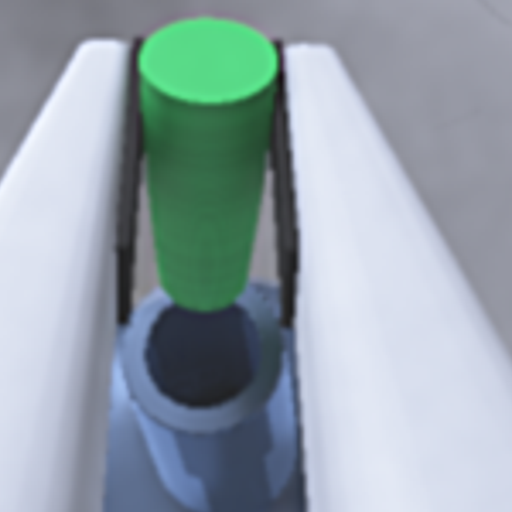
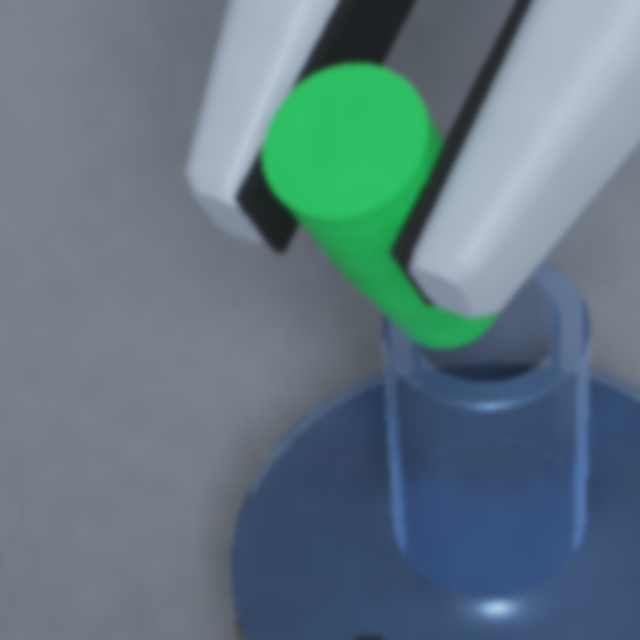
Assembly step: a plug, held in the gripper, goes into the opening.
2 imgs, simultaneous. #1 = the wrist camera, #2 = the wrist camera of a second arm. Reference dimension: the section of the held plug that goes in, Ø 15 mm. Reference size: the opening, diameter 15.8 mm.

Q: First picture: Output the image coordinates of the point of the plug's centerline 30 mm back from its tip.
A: [207, 91]

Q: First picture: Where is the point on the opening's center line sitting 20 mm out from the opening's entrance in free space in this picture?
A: [186, 284]

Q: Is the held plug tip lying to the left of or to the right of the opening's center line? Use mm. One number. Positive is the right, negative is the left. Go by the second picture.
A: -3.8

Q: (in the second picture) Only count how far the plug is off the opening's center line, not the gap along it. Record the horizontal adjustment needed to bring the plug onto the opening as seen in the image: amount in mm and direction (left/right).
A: 3.8 mm right

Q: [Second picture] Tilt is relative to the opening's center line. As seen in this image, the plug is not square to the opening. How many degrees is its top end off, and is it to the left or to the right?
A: 14.9 degrees, to the left

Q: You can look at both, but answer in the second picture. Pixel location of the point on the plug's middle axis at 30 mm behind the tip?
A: [360, 164]

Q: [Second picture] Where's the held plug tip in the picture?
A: [448, 295]

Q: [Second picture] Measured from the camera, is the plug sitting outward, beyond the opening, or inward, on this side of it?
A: Inward

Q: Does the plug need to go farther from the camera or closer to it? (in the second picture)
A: Farther from the camera, by 4.4 mm.

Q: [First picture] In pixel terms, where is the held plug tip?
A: [203, 275]

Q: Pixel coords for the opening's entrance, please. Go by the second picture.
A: [486, 323]

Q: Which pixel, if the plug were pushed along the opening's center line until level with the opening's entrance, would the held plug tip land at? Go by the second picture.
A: [450, 356]

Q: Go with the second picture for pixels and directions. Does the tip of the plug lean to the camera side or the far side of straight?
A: It leans to the far side, by 13.6°.

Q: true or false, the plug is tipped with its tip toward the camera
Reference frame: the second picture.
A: false

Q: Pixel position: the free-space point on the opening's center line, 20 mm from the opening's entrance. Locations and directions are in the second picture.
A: [483, 200]

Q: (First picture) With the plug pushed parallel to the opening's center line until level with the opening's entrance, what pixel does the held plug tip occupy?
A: [210, 308]

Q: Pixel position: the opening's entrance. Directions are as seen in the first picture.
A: [202, 349]
